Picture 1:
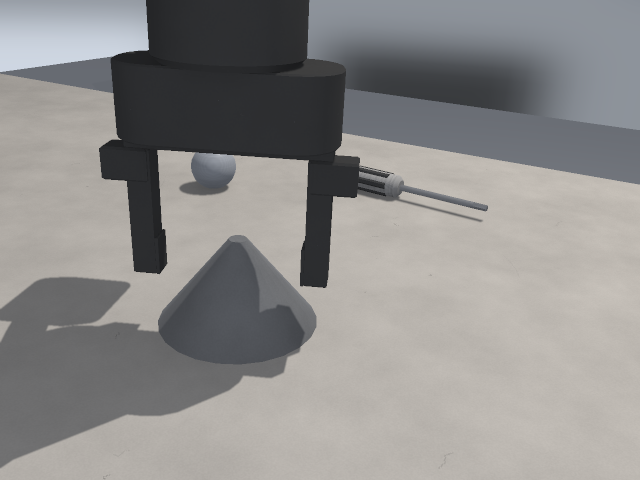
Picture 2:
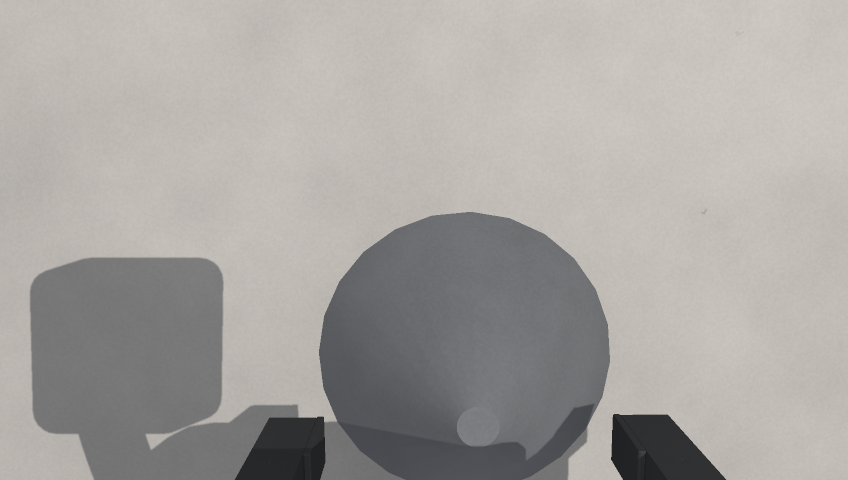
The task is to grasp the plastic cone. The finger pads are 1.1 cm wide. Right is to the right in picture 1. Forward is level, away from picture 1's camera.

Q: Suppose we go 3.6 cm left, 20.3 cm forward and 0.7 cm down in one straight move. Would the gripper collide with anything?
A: No.
